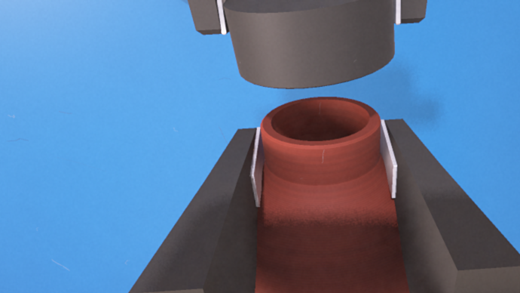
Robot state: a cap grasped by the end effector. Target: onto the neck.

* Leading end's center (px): [316, 59]
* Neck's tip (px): [320, 118]
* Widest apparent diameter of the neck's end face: 116 px
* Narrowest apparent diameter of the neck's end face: 48 px
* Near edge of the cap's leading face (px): [318, 87]
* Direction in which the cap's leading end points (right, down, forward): [0.10, 0.80, 0.59]
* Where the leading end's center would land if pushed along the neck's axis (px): [321, 128]

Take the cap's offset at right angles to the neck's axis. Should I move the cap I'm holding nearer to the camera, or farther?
I should move it farther.

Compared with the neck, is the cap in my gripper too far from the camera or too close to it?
It's too close to the camera.

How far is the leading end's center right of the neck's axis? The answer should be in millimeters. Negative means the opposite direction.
0.1
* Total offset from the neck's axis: 5.9 mm
